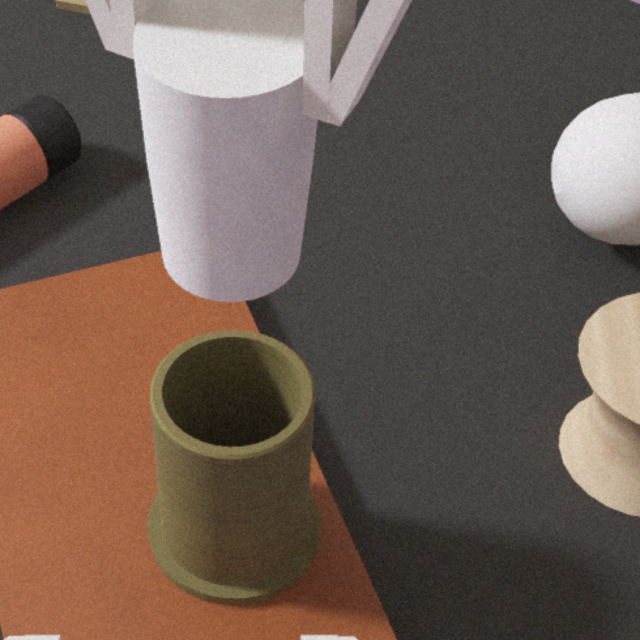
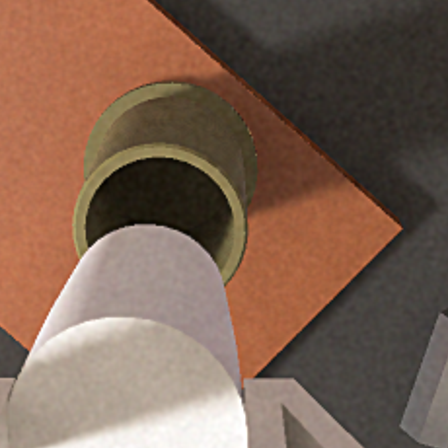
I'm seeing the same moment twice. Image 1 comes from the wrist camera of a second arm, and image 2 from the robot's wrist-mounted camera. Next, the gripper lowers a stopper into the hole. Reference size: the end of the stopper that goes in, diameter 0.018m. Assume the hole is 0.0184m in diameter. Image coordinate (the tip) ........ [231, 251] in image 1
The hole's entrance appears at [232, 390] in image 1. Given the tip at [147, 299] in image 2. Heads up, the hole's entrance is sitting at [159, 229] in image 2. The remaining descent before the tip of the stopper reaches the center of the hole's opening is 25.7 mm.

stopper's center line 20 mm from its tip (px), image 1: [229, 117]
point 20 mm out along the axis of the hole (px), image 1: [230, 285]
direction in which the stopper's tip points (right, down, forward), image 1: [0.06, 0.65, 0.76]
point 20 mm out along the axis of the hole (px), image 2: [150, 283]
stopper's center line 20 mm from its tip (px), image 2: [134, 378]
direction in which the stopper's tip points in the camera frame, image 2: [0.10, -0.19, 0.98]
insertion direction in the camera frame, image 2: [0.10, -0.18, 0.98]
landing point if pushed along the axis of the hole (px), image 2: [159, 228]
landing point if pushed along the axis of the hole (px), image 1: [232, 389]
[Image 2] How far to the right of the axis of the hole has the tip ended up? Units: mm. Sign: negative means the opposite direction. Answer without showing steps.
0.0
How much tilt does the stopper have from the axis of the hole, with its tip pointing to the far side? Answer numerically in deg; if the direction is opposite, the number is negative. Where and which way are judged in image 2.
-0.2
